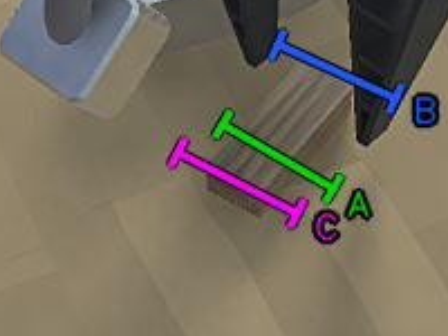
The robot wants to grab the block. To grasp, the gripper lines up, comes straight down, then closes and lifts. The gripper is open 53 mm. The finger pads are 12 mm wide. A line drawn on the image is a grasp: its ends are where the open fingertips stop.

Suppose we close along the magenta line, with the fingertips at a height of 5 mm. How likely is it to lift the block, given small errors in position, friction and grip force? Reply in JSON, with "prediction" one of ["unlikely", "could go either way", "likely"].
{"prediction": "likely"}
